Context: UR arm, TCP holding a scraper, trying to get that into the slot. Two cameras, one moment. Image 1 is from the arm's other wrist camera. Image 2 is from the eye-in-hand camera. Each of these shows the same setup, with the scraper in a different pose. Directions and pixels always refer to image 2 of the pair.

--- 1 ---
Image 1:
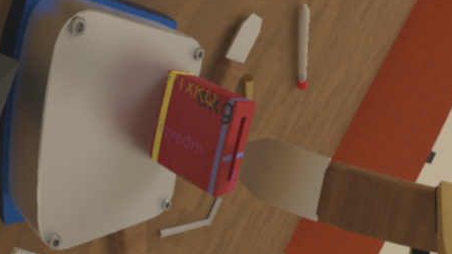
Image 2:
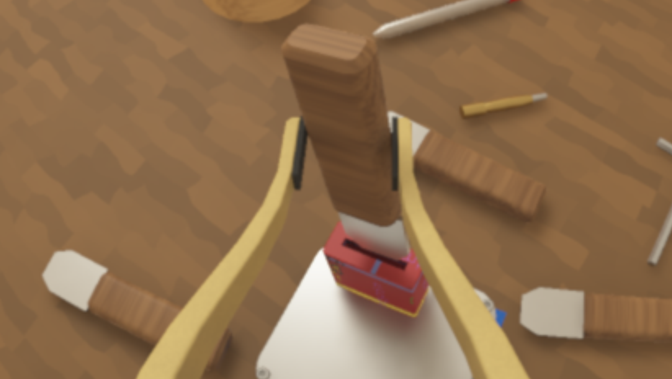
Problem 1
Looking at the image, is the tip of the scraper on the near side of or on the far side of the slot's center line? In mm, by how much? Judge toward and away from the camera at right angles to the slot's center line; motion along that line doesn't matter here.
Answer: Near side, 1.7 mm
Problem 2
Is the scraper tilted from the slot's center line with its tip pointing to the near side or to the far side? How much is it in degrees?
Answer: Near side, 3°
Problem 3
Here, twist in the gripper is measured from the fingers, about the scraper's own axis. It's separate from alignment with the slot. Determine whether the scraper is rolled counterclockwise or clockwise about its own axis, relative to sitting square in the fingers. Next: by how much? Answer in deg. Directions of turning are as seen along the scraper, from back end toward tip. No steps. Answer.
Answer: Clockwise, 24°

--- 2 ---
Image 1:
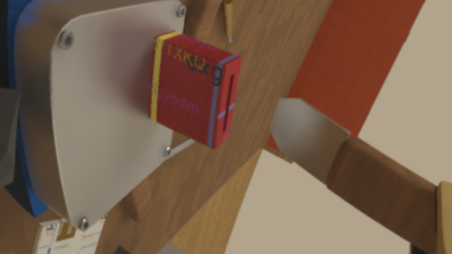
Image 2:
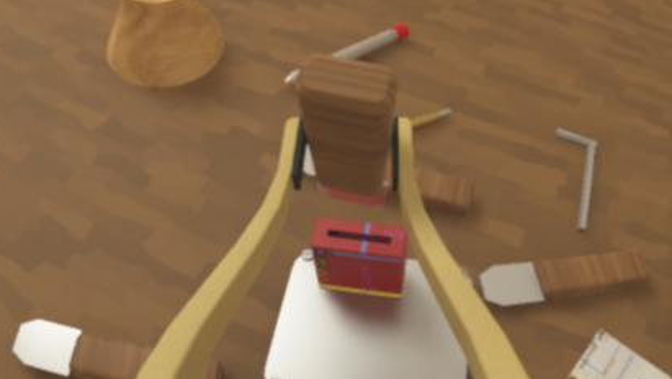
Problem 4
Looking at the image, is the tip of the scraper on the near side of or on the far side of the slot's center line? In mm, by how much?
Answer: Far side, 3.0 mm
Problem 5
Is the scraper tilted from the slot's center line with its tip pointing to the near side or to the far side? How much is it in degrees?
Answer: Far side, 23°
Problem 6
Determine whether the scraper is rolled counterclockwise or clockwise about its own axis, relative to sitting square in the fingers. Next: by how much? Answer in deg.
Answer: Clockwise, 11°

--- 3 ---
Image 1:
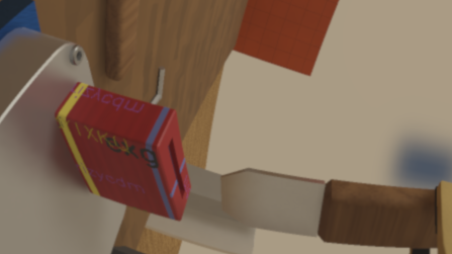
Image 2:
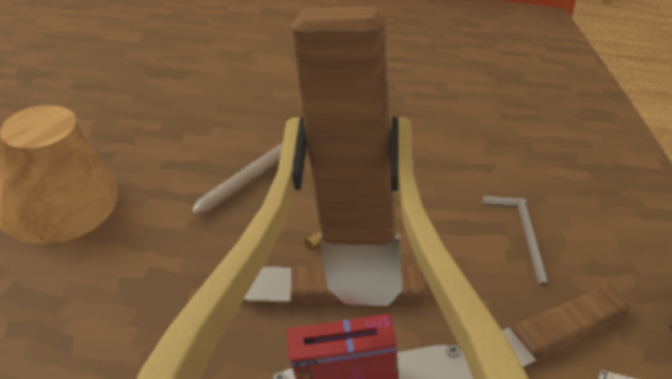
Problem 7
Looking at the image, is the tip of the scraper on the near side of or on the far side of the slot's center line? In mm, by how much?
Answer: Far side, 2.5 mm
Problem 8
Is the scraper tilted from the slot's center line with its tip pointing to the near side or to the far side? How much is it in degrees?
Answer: 0°
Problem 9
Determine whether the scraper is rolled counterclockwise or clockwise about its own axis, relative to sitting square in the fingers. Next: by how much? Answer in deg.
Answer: Clockwise, 4°
